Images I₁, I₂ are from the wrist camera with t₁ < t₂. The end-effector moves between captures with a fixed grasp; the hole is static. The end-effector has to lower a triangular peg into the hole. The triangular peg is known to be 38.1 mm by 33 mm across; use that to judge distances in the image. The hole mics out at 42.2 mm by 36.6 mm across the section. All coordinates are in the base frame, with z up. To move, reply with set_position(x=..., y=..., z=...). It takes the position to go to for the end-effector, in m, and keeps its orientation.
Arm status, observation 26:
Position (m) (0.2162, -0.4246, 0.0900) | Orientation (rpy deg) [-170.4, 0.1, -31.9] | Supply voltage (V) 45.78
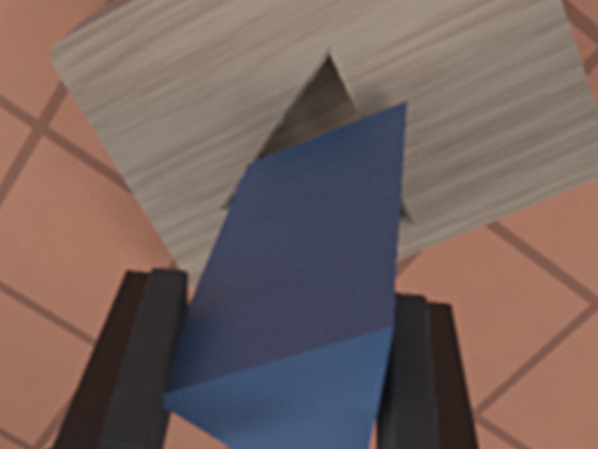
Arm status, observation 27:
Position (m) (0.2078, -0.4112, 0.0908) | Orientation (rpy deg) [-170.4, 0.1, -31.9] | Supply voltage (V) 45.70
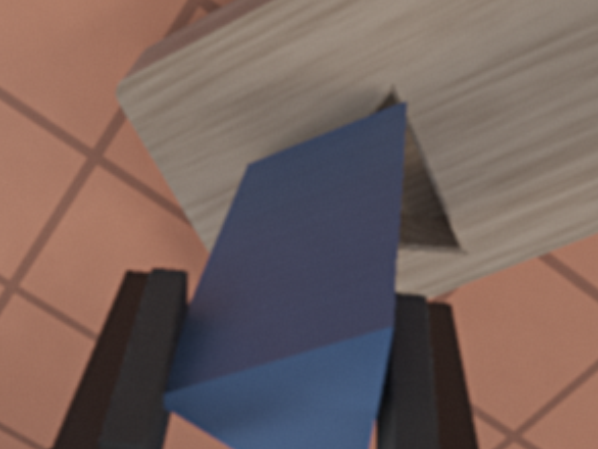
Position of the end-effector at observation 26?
(0.2162, -0.4246, 0.0900)
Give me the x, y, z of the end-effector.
(0.2078, -0.4112, 0.0908)
